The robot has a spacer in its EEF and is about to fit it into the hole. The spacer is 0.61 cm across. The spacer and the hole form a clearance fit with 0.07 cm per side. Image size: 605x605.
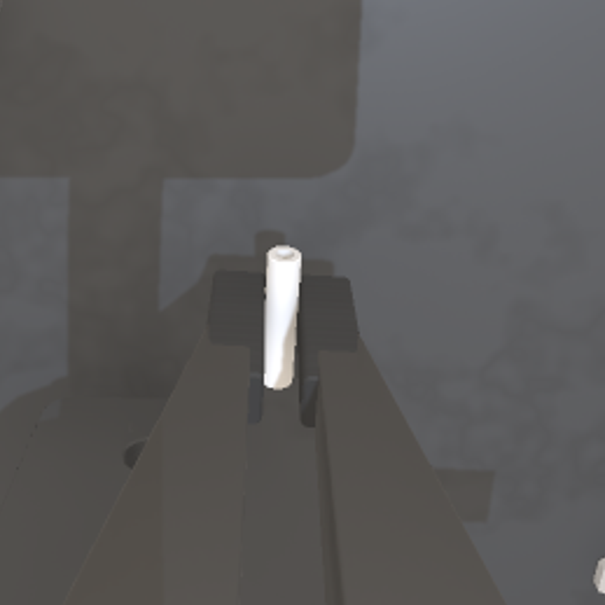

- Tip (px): [276, 377]
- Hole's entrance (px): [144, 453]
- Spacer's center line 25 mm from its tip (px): [284, 261]
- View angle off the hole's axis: 49.4 degrees

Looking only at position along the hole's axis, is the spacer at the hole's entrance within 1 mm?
No
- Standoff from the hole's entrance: 10 mm
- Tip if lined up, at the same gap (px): [143, 405]
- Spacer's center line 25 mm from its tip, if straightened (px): [279, 258]

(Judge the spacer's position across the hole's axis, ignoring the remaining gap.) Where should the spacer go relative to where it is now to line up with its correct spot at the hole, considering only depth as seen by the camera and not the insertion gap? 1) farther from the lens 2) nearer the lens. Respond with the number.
2

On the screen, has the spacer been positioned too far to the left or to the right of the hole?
It has been positioned too far to the right.

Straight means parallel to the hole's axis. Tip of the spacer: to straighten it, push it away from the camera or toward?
Toward

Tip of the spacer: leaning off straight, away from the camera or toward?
Away
